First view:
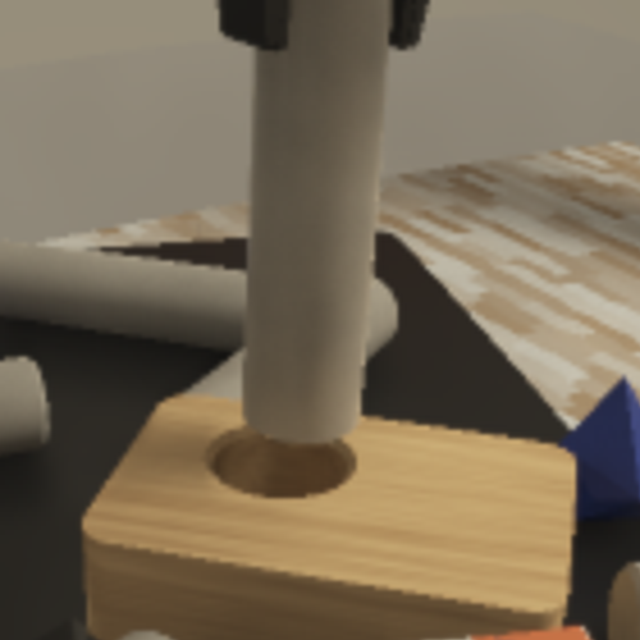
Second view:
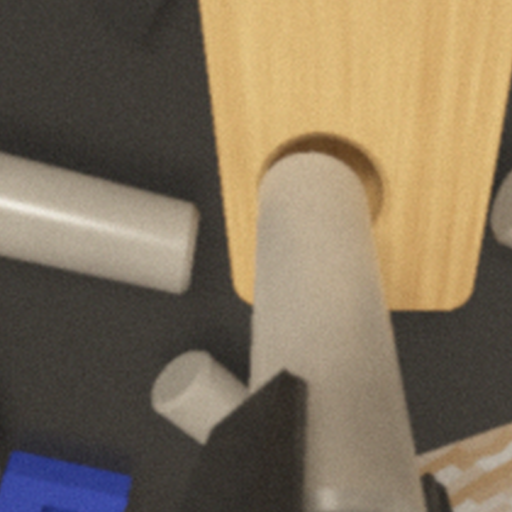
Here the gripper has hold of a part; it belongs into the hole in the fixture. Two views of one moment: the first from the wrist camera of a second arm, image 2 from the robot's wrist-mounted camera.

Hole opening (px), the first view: (280, 458)
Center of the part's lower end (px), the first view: (299, 420)
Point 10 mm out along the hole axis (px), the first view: (282, 420)
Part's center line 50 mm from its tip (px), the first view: (312, 215)
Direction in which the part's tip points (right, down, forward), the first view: [0.02, 0.82, 0.57]
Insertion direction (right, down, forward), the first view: [0.05, 0.83, 0.56]
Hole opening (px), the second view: (325, 199)
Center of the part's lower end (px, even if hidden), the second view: (313, 203)
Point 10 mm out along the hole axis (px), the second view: (326, 219)
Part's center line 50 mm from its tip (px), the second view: (322, 320)
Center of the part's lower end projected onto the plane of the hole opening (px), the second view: (312, 186)
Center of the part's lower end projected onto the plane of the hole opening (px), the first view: (298, 453)

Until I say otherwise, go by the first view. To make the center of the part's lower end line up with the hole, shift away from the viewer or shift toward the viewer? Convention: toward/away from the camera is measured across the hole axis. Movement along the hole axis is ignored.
Toward

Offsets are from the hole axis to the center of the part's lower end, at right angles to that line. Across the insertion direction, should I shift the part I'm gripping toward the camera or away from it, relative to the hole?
I should shift it toward the camera.

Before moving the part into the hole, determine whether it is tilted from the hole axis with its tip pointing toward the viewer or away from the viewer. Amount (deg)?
Away, 1°

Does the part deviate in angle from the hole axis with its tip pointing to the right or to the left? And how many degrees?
Left, 2°

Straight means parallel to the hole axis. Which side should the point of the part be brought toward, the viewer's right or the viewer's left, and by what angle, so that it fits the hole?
The viewer's right, 2°
